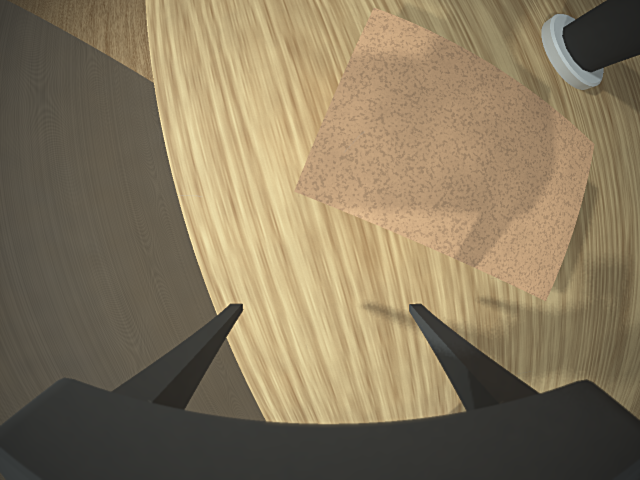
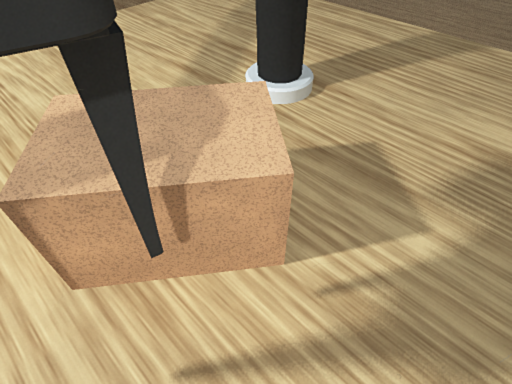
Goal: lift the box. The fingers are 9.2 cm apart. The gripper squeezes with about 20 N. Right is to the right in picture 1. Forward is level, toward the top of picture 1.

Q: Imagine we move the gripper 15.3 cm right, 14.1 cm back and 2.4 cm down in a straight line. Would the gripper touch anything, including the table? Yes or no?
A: No
